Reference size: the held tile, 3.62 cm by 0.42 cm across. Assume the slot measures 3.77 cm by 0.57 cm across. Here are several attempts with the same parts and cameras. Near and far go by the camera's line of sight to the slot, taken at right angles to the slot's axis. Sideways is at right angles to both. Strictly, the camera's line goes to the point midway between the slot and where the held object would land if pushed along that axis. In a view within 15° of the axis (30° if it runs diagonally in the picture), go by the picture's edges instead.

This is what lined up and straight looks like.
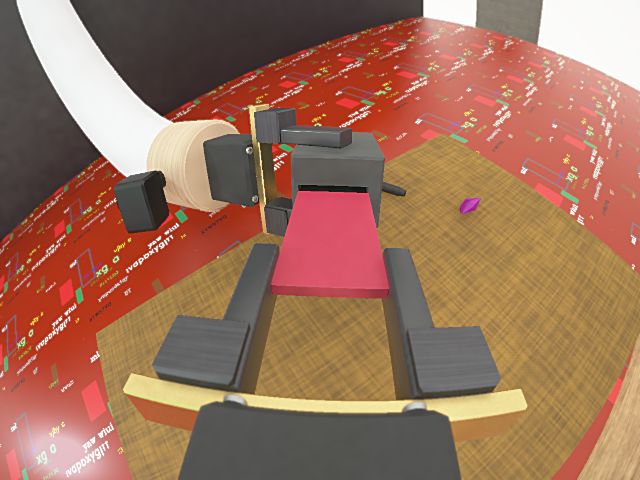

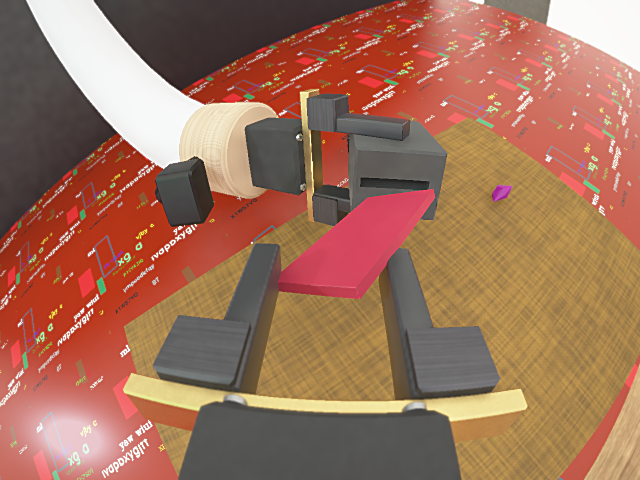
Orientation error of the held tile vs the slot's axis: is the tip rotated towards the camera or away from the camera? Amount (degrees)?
14° away

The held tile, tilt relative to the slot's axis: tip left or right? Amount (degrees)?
28° right

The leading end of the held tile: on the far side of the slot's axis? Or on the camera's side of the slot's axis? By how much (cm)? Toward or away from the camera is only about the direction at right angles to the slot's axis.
0.01 cm to the far side

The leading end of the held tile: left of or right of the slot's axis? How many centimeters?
0.00 cm

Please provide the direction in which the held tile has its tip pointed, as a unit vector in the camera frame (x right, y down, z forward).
[0.55, -0.48, 0.68]

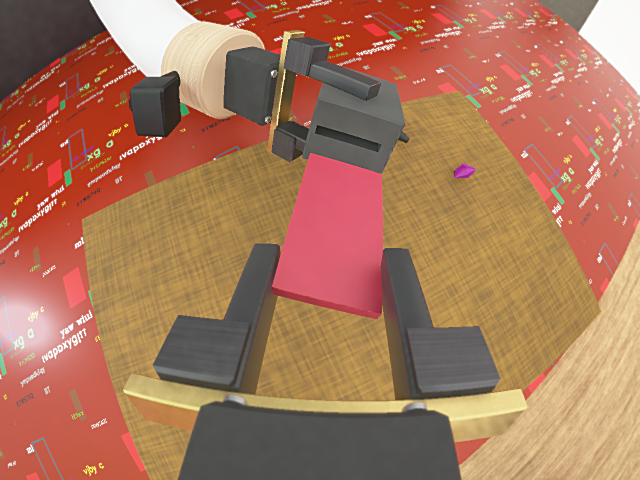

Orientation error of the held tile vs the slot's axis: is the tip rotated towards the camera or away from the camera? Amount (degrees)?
0°

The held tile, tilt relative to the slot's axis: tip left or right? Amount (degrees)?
0°

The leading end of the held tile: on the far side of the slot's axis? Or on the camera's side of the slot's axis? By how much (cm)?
0.03 cm to the camera's side

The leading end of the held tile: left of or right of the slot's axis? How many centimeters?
0.02 cm right

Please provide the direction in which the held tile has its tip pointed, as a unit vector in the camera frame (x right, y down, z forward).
[0.13, -0.73, 0.67]

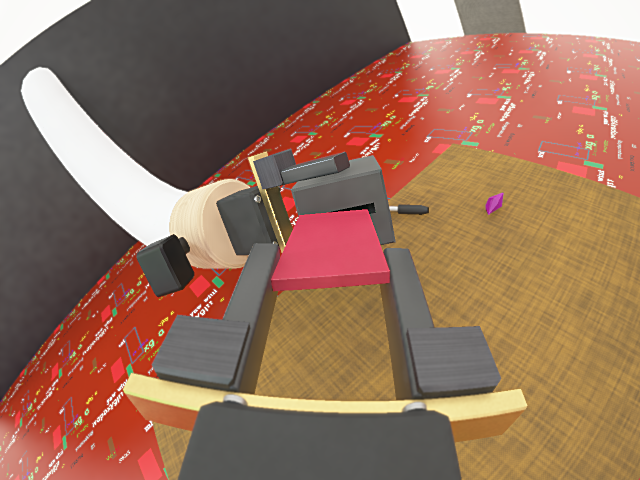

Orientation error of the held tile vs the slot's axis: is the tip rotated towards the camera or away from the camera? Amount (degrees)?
3° away

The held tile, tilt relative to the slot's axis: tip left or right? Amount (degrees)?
2° left

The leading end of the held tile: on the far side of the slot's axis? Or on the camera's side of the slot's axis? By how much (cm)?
0.08 cm to the far side

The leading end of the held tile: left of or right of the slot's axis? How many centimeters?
0.33 cm left

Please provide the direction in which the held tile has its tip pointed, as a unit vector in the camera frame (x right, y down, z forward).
[0.06, -0.33, 0.94]

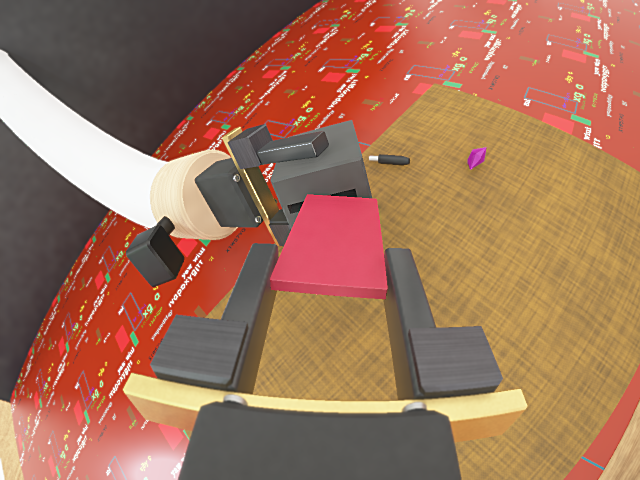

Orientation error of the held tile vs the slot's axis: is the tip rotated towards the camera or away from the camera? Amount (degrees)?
10° away

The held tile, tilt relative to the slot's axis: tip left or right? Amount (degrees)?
5° right

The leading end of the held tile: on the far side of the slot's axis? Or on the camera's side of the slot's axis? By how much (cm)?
0.24 cm to the camera's side

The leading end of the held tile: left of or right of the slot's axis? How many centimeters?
1.04 cm right

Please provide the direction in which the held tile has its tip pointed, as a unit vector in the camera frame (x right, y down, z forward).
[0.12, -0.47, 0.87]

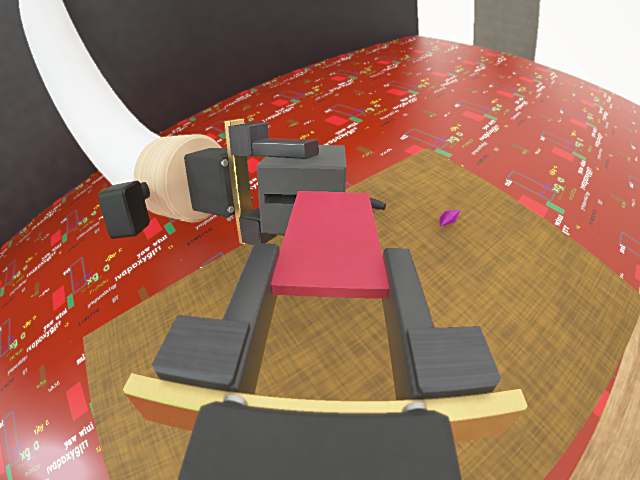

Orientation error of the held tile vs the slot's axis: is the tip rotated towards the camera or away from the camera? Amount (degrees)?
3° towards

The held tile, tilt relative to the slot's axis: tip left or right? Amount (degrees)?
1° left

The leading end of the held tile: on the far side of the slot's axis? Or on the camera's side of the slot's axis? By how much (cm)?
1.03 cm to the camera's side

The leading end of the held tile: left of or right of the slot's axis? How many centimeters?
1.82 cm right

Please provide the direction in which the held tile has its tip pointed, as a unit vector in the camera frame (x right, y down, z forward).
[0.05, -0.51, 0.86]

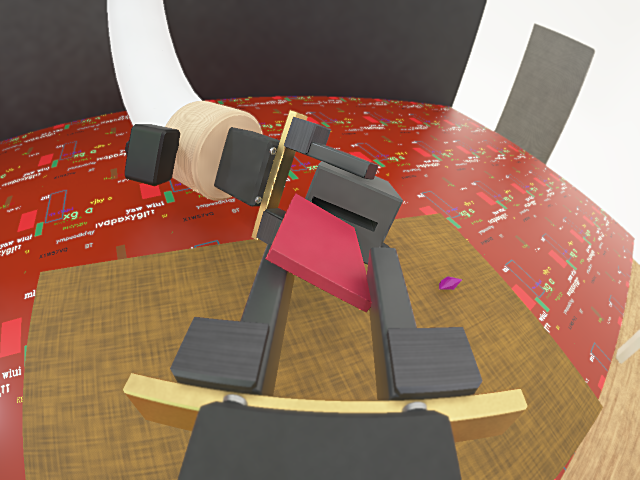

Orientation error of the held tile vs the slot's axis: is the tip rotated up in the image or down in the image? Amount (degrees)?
1° up

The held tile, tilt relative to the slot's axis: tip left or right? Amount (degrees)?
4° left

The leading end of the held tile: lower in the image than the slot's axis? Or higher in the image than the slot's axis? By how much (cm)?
0.05 cm higher

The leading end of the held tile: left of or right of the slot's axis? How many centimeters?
1.09 cm left

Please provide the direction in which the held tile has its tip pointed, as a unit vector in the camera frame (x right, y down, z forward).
[0.02, -0.35, 0.94]

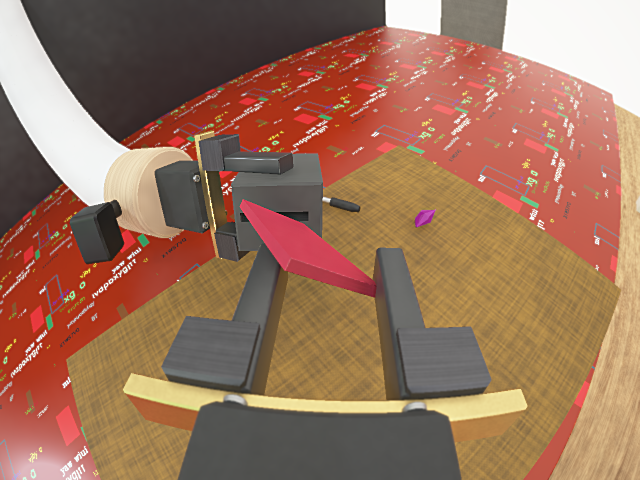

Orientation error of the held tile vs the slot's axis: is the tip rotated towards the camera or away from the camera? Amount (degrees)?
13° away

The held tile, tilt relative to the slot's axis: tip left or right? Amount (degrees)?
18° left

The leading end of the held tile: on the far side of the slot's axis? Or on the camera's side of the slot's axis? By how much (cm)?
0.42 cm to the camera's side

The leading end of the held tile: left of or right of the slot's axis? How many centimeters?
0.10 cm left

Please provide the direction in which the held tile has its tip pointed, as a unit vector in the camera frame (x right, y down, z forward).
[-0.40, -0.33, 0.86]
